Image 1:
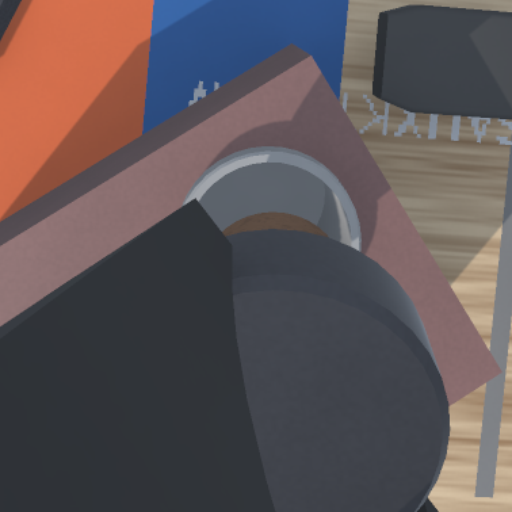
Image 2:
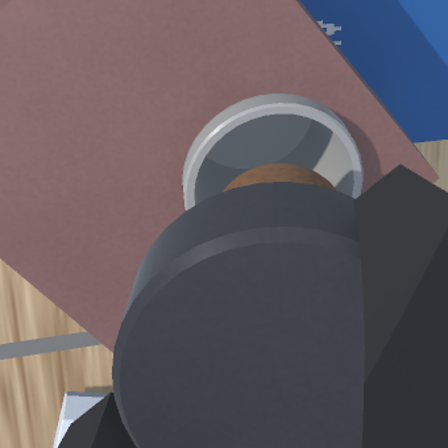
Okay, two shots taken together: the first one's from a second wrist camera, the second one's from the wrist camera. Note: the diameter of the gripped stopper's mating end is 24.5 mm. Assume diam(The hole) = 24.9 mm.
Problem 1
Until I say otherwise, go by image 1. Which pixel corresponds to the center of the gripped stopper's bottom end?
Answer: (272, 276)

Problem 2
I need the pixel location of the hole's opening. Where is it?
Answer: (268, 245)

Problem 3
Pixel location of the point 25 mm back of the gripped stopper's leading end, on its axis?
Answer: (274, 417)

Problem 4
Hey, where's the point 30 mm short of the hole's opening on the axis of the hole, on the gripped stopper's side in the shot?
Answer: (288, 345)

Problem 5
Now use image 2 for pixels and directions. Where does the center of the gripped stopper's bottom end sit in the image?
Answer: (280, 226)

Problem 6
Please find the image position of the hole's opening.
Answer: (275, 188)

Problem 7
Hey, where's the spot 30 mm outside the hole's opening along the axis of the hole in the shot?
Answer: (324, 338)

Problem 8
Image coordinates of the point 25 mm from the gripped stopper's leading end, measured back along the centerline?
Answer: (281, 364)

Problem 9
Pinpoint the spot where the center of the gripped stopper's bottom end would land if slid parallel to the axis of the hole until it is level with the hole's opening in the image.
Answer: (269, 189)

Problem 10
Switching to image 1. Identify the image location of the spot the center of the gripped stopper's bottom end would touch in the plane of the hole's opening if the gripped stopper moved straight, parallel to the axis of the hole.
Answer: (268, 252)

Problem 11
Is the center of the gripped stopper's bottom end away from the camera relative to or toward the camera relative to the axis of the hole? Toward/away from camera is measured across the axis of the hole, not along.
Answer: Away

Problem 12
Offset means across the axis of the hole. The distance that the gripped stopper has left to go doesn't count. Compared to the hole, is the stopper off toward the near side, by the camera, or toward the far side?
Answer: Toward the far side, 1.0 mm.

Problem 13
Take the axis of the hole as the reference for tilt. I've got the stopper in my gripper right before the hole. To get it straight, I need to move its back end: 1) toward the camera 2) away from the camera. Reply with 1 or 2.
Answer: 1

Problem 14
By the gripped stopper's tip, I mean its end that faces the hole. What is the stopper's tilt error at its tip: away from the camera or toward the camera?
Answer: The tip is off by 9° toward the camera.

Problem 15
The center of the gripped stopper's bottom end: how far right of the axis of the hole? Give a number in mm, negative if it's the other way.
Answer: -0.3

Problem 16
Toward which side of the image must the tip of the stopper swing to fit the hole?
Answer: Left
